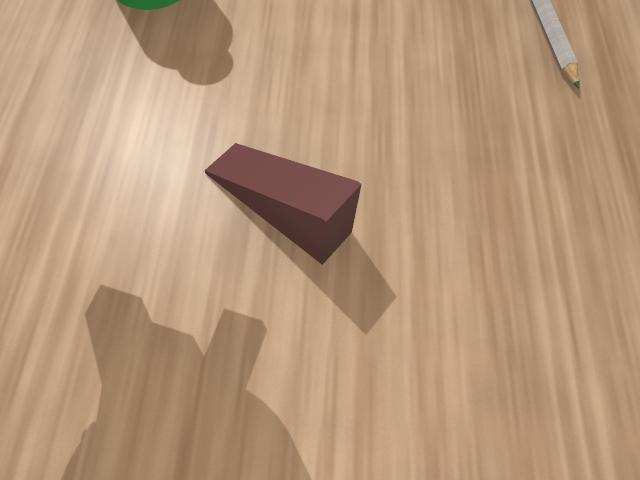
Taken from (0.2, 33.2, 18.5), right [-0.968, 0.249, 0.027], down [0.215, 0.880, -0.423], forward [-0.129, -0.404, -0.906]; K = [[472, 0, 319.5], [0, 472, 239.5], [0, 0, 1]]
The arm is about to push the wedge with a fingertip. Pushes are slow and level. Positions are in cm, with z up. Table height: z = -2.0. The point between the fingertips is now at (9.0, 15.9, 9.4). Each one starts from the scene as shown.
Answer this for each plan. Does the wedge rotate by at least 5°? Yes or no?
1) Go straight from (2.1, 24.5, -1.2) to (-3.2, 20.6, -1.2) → Yes
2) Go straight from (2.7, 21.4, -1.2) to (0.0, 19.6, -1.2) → Yes
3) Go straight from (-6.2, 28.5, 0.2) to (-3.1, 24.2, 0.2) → No
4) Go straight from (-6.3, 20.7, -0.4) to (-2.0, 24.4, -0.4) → Yes
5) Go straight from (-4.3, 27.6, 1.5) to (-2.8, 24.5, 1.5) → No
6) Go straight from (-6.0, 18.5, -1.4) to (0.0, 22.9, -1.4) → Yes
